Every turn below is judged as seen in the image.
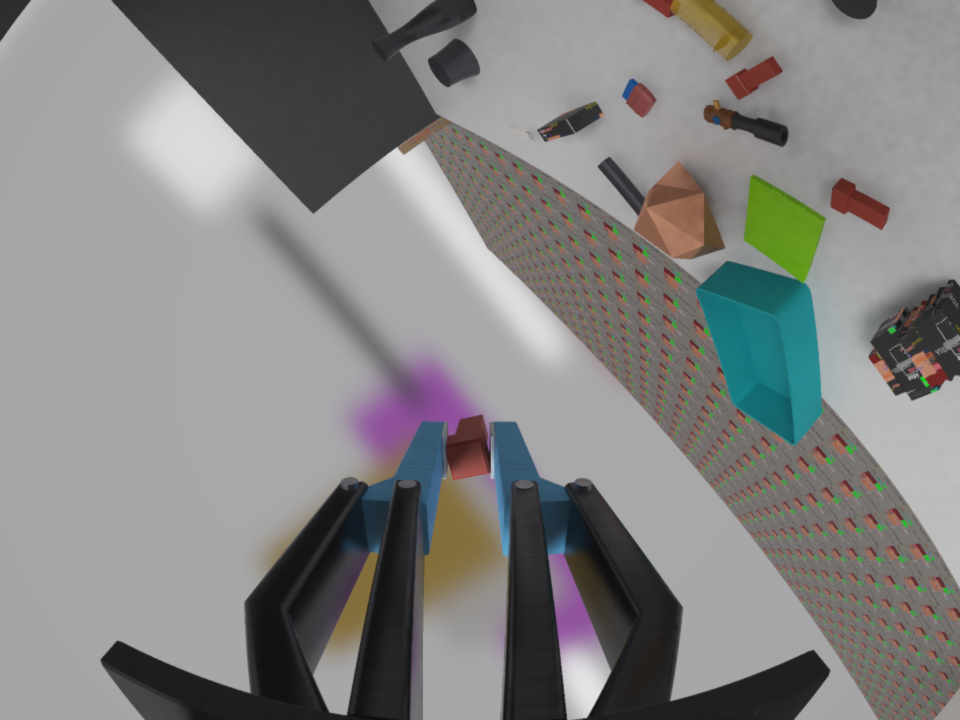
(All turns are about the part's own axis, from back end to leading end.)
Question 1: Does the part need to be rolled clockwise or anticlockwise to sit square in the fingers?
Clockwise
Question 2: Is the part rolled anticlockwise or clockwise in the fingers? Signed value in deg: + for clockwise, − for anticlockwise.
-14
